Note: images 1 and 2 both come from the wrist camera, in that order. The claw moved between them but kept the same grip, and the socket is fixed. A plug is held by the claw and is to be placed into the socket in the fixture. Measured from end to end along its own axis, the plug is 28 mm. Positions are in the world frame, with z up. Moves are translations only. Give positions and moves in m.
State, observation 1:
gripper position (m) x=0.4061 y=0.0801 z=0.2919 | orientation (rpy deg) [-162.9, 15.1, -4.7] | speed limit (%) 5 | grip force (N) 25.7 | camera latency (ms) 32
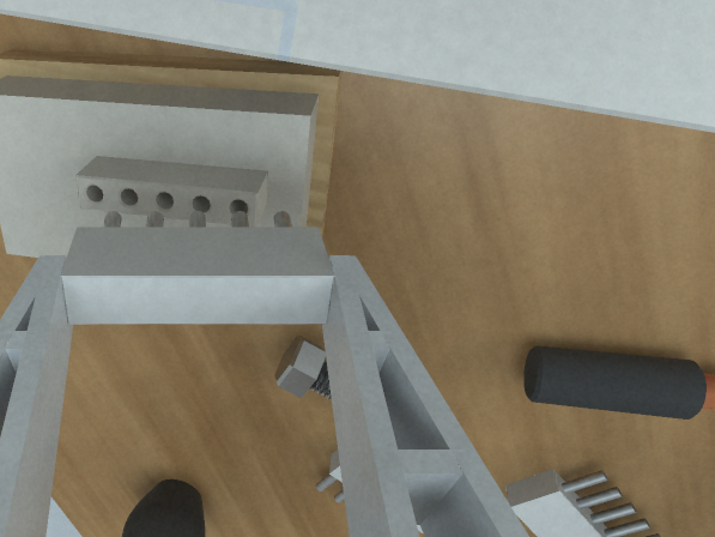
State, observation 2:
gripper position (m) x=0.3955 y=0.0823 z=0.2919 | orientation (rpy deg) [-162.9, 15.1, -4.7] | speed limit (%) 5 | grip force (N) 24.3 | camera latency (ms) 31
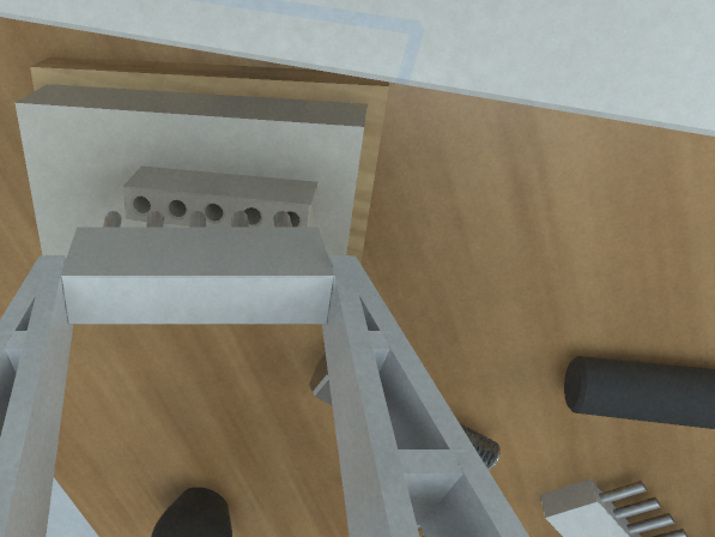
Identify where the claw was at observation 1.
x=0.4061 y=0.0801 z=0.2919
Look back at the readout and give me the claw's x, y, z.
x=0.3955 y=0.0823 z=0.2919
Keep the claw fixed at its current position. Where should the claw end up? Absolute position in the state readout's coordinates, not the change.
x=0.3955 y=0.0823 z=0.2919
